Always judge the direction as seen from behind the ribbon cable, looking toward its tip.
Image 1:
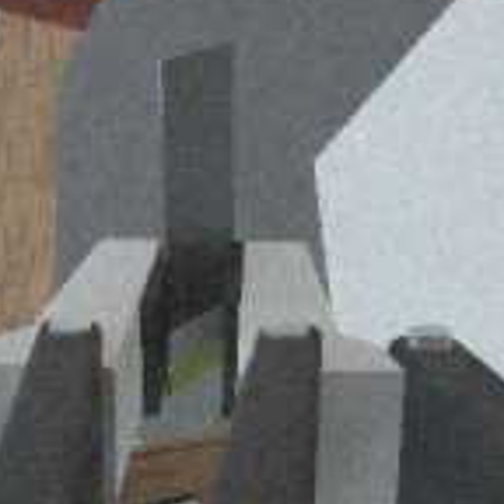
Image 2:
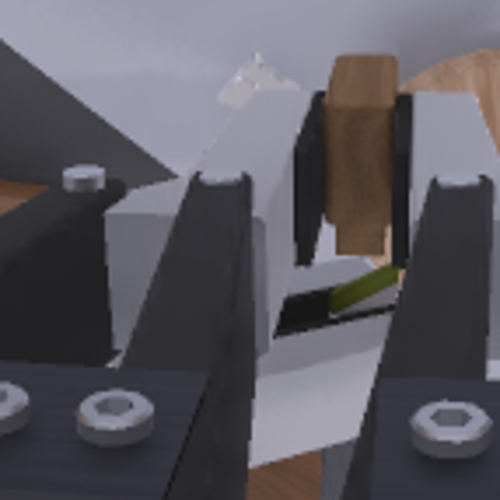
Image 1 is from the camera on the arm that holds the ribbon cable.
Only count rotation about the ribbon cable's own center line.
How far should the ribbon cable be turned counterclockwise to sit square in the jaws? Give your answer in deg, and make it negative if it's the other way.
30
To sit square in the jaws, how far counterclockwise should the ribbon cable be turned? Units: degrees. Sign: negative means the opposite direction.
30
